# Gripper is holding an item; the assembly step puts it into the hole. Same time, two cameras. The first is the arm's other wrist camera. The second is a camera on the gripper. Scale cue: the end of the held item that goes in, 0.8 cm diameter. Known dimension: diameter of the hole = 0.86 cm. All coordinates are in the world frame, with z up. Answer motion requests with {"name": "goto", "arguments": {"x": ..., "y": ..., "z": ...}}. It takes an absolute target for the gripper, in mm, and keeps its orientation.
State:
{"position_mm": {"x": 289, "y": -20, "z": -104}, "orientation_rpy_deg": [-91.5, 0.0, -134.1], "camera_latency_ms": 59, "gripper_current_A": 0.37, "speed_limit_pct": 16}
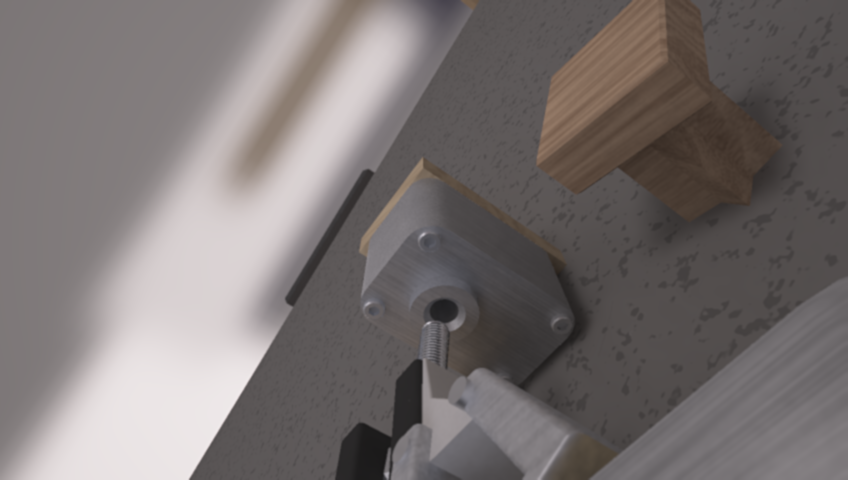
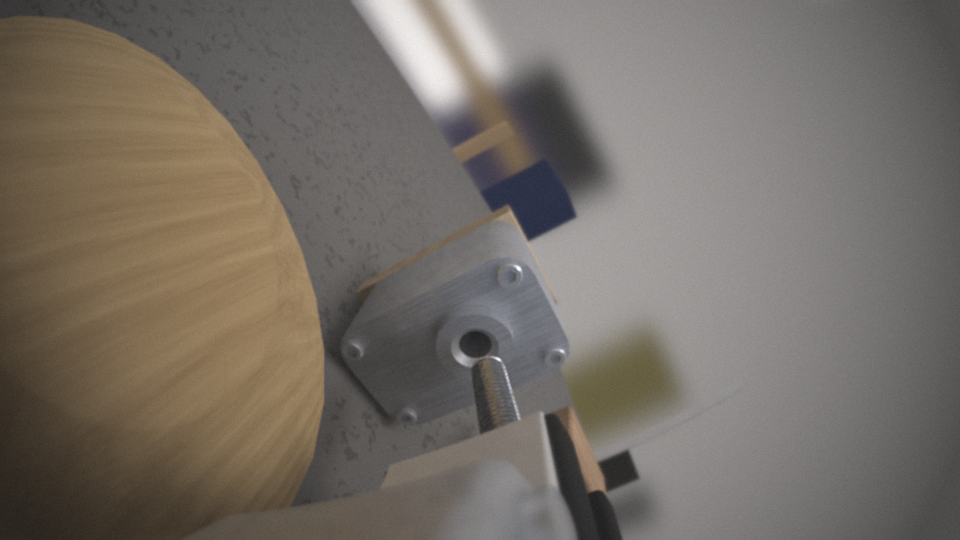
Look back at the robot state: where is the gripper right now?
{"x": 289, "y": -20, "z": -104}
